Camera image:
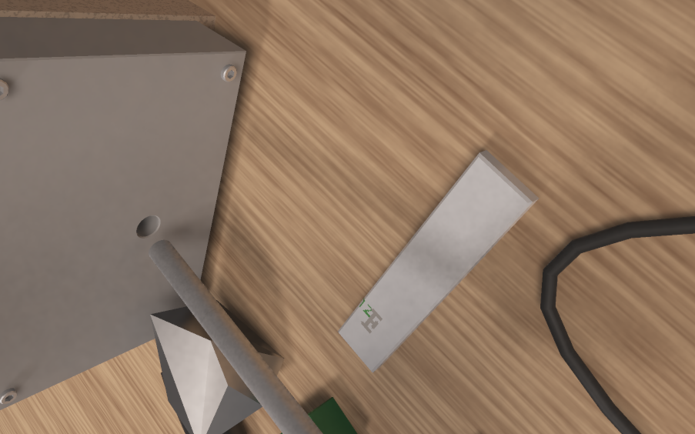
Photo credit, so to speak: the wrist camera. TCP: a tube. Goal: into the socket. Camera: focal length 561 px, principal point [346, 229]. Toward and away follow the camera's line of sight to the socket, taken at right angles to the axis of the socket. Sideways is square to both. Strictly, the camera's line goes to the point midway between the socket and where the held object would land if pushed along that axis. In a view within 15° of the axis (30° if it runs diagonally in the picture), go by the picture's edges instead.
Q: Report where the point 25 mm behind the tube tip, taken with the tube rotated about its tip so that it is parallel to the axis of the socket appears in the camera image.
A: [216, 302]
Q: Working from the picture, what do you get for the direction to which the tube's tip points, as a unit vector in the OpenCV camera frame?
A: [-0.63, -0.58, 0.51]
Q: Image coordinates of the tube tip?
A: [160, 249]
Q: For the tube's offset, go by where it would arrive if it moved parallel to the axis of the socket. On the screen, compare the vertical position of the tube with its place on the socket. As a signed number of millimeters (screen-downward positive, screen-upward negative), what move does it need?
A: -2.4 mm
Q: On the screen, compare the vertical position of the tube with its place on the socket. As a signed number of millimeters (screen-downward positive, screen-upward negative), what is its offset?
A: +2.4 mm
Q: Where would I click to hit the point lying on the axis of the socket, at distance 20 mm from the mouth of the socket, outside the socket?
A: [192, 267]
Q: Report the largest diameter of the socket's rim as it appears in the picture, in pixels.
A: 26 px
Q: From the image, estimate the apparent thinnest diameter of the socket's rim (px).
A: 17 px
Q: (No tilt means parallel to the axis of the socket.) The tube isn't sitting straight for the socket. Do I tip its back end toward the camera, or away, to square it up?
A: Away
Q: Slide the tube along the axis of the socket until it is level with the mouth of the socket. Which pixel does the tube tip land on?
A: [147, 238]
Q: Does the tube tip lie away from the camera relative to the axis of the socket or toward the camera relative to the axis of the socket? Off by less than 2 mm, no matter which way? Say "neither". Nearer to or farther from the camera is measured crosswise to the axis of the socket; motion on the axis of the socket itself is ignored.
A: Away
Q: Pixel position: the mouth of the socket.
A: [148, 226]
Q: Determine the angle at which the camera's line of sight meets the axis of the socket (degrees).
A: 50 degrees
